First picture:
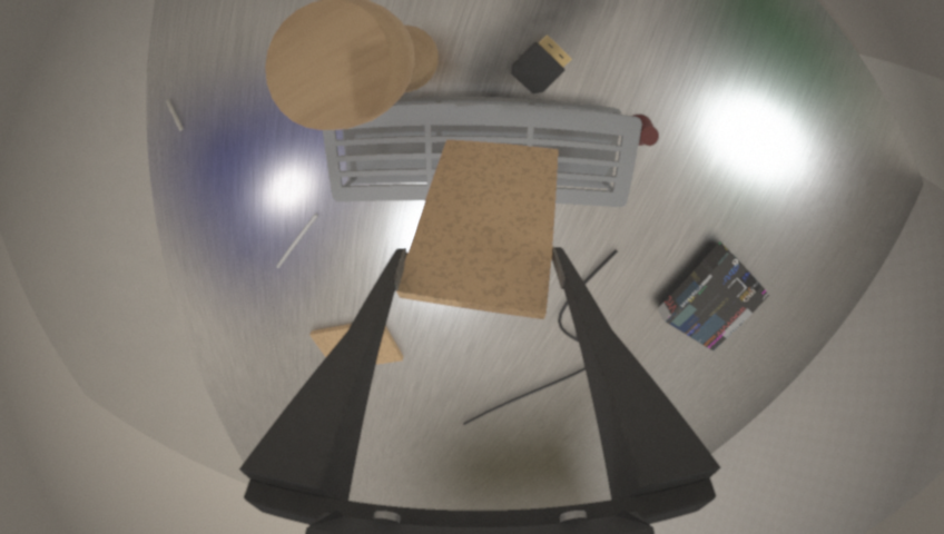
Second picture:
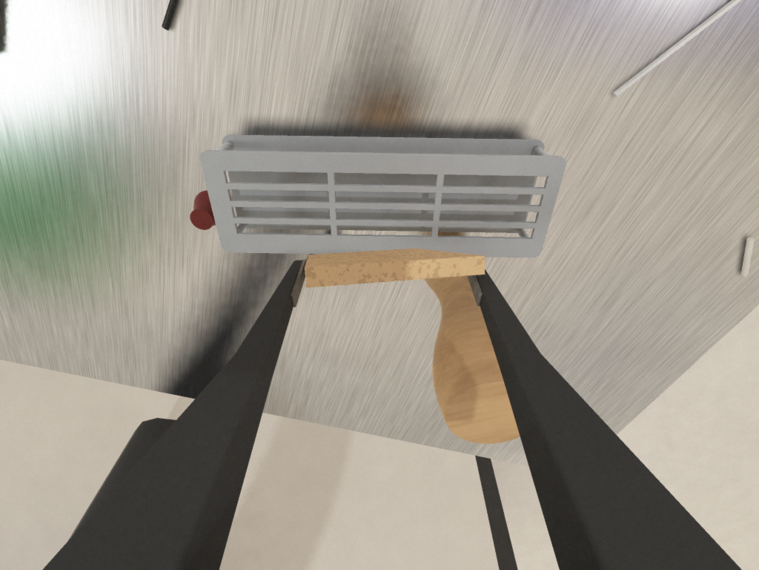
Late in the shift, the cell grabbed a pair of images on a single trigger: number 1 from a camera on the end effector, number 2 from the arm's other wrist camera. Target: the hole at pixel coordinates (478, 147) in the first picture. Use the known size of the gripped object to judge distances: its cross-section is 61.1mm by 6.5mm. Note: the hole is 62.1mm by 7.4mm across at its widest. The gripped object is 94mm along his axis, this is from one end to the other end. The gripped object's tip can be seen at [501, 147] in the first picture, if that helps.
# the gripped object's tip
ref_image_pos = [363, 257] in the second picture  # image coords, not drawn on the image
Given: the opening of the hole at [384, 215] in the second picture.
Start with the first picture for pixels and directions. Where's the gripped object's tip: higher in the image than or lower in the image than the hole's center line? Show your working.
Tip at [501, 147], hole at [478, 147]
Gap along the axis ≈ 36.3 mm
Pushed straight in, it lands at [498, 133]
Its miss has a component of 14.3 px up in the image
Scale that way ≈ 1.48 px/mm
Offset = 14.3 / 1.48 = 9.7 mm
Answer: higher

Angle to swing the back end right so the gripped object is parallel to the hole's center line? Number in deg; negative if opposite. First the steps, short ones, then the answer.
Tip at [501, 147]
50 mm back along its center line: [487, 218]
If it were straight, that would be at [509, 177]
The difference has a component of 19.8 px left
At about 2.28 px/mm, that's 19.8 / 2.28 = 8.7 mm
Its back end leans asin(8.7 / 50) = 10° that way, so its tip points right
Answer: 10

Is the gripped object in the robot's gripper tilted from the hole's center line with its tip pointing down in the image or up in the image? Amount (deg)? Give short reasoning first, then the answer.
Tip at [501, 147]
50 mm back along its center line: [487, 218]
If it were straight, that would be at [509, 177]
The difference has a component of 47.5 px down in the image
At about 2.09 px/mm, that's 47.5 / 2.09 = 22.7 mm
Its back end leans asin(22.7 / 50) = 27° that way, so its tip points up in the image
Answer: up, 27 degrees

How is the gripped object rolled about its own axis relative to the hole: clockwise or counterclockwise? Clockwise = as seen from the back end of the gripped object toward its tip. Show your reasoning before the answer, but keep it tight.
Across its tip, its midline runs from [447, 143] to [557, 153]
Matched to the hole, that would run from [447, 142] to [557, 154]
So it's rolled about 2° counterclockwise
Answer: counterclockwise

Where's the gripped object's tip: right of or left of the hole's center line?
right

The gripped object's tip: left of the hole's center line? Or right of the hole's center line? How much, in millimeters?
right, 12.3 mm
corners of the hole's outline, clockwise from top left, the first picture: [431, 142], [526, 144], [525, 154], [431, 153]
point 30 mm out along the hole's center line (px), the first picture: [479, 160]
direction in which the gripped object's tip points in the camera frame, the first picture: [0.19, -0.86, 0.47]
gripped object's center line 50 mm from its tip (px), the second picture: [377, 262]
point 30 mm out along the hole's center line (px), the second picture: [384, 236]
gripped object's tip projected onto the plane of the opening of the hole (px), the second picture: [365, 228]
